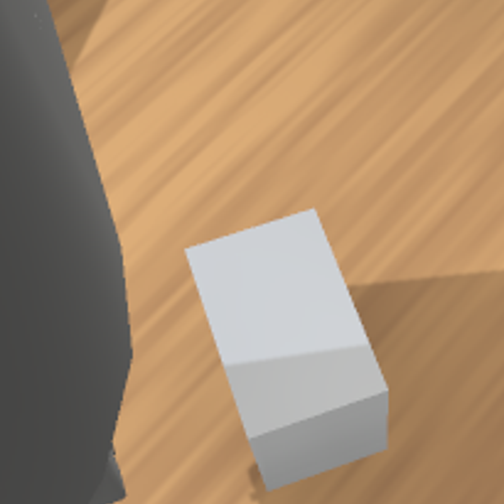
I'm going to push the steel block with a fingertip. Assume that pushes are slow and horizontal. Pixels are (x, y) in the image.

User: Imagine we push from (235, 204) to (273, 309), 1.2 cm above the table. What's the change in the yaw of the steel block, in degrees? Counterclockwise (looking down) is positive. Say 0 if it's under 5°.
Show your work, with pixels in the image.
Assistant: In the image, it goes mostly down.
The center of mass is at (290, 354). Projected to the push's height, it's at (291, 361).
The push's line passes through the center of mass.
Pushing down, through the center of mass, slides it with almost no turn.
Answer: 0
